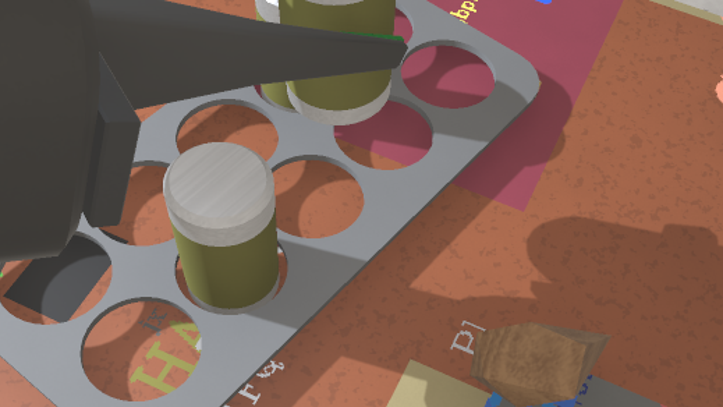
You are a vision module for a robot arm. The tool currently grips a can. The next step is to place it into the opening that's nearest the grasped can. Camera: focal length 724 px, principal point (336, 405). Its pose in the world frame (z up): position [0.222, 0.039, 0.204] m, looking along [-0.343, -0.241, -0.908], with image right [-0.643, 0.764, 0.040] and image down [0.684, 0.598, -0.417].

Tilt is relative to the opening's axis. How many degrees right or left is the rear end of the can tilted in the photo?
3° left.
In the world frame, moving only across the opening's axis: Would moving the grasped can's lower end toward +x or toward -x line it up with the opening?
+x
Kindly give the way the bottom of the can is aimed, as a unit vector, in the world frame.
[-0.04, 0.05, -1.00]
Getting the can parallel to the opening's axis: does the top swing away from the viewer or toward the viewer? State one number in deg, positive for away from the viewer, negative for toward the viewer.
0
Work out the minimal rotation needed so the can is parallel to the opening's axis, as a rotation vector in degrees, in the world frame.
[-3, -2, 0]
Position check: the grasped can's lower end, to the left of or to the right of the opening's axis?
right
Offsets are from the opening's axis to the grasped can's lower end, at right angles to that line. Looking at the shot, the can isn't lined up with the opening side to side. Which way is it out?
Right
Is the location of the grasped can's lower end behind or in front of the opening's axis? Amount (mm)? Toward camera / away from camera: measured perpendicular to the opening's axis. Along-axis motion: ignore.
behind, 6 mm
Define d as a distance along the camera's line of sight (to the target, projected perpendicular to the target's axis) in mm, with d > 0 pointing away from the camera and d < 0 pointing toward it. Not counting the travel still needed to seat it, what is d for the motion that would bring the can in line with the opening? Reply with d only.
-6
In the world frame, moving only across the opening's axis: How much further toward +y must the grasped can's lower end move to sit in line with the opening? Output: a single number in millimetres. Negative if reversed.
-2
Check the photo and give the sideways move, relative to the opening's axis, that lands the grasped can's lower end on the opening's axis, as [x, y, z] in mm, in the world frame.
[9.3, -2.1, 0.0]
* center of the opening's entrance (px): (311, 195)
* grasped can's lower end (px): (338, 92)
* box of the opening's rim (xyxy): [258, 154, 364, 238]
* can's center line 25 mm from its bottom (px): (337, 16)
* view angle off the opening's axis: 41°
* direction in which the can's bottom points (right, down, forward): [0.02, 0.42, 0.91]
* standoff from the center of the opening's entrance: 39 mm
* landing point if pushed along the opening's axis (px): (333, 182)
